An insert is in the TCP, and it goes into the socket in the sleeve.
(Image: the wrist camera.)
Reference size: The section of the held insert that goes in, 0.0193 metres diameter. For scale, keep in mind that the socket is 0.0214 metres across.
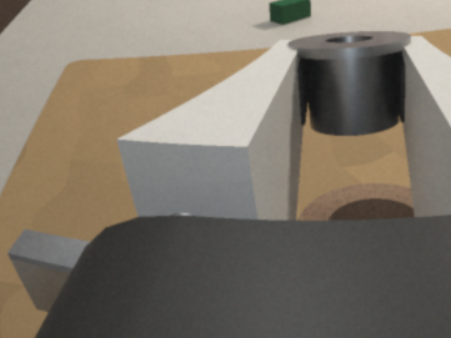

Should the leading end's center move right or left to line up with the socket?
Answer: Right
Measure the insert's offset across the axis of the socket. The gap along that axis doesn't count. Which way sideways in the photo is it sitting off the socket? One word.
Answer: left
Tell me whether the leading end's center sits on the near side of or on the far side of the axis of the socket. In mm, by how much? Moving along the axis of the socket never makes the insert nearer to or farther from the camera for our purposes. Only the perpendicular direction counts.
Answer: 10.1 mm to the far side
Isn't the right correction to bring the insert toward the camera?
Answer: Yes
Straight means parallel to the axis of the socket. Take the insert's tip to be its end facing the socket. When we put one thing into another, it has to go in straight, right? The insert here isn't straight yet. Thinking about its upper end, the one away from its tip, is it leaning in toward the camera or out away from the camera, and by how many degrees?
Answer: Out away from the camera, 11 degrees.
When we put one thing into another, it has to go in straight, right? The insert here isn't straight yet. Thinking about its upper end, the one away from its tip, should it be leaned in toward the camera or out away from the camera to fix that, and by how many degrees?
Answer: In toward the camera, 11 degrees.
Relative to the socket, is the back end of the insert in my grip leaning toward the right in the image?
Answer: No
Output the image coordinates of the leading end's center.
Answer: [354, 122]
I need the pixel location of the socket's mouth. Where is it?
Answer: [376, 226]
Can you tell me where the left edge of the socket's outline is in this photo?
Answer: [326, 225]
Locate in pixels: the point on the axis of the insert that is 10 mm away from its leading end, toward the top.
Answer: [351, 77]
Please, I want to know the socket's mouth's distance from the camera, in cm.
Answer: 11.9 cm
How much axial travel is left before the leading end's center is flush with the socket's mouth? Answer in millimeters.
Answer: 21.0 mm
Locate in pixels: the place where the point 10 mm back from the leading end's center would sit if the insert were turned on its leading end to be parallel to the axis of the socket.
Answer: [354, 80]
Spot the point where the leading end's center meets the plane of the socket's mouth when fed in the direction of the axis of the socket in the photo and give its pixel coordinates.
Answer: [354, 199]
